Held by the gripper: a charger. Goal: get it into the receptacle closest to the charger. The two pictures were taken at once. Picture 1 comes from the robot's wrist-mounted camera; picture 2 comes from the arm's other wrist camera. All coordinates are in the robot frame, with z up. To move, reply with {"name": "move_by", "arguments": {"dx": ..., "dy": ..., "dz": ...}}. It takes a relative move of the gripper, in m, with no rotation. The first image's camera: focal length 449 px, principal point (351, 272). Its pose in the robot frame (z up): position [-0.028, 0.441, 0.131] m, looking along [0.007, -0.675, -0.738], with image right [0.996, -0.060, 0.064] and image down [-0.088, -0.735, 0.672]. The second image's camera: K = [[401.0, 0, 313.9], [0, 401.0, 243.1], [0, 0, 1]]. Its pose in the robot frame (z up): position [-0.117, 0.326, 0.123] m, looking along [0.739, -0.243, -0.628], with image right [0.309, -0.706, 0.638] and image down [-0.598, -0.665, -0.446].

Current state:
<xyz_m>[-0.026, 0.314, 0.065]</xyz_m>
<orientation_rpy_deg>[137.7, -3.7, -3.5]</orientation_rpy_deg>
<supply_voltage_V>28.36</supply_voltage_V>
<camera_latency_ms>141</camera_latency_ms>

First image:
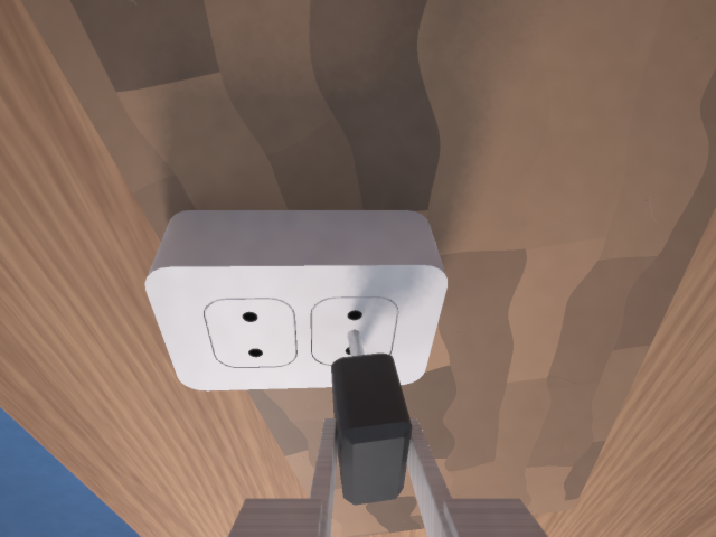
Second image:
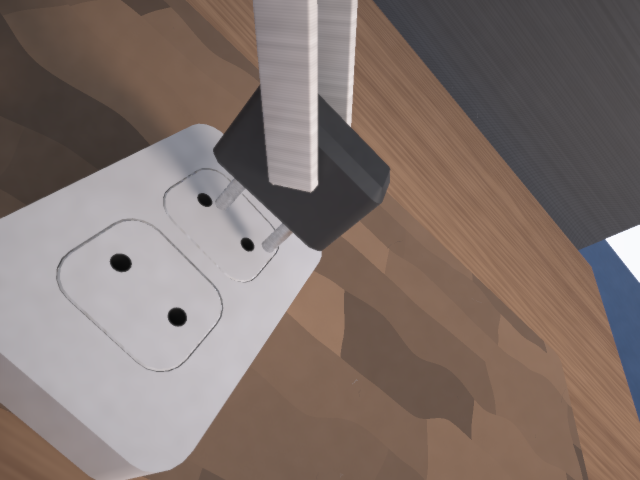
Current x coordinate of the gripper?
-0.026 m
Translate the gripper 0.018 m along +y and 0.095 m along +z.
{"name": "move_by", "arguments": {"dx": 0.000, "dy": 0.018, "dz": 0.095}}
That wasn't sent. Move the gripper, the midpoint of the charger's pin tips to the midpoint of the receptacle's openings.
{"name": "move_by", "arguments": {"dx": 0.001, "dy": 0.005, "dz": -0.004}}
